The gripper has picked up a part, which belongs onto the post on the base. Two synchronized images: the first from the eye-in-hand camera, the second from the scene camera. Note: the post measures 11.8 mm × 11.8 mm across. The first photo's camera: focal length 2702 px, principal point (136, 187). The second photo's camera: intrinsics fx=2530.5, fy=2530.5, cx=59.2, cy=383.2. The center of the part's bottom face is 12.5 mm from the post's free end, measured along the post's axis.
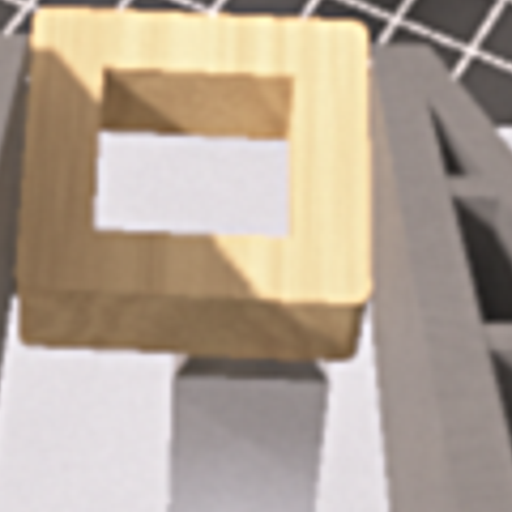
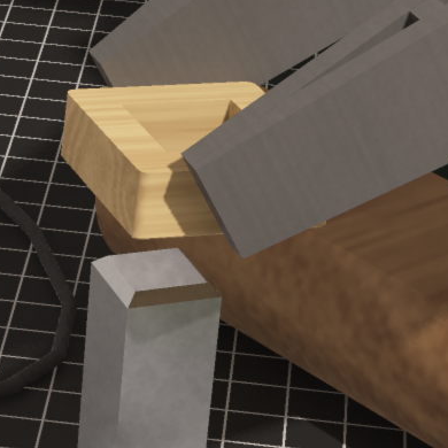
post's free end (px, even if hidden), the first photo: (252, 303)
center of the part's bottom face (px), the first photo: (191, 214)
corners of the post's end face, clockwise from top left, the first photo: (193, 252), (313, 256), (313, 356), (191, 351)
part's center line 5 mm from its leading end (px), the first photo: (194, 175)
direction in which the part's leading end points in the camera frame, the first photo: [-0.03, 0.56, 0.82]
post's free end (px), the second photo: (156, 269)
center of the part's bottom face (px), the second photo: (191, 190)
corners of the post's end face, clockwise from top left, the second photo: (107, 255), (177, 247), (207, 282), (135, 291)
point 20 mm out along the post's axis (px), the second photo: (170, 113)
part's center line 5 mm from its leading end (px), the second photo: (196, 149)
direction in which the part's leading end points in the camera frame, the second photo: [-0.10, 0.88, 0.47]
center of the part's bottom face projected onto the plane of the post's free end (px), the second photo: (181, 287)
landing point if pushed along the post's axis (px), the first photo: (187, 314)
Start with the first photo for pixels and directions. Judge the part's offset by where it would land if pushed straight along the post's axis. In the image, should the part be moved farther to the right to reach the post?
Yes
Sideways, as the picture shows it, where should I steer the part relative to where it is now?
Further right
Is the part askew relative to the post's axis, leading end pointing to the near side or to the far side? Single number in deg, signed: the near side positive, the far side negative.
-3
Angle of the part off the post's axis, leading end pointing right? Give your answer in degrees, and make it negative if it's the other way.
-1
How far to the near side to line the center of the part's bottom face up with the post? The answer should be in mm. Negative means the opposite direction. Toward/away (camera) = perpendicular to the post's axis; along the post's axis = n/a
-1.3
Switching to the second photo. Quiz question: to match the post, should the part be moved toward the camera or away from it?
Away from it
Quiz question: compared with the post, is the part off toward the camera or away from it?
Toward it
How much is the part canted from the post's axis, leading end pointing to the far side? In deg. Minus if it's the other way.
-2
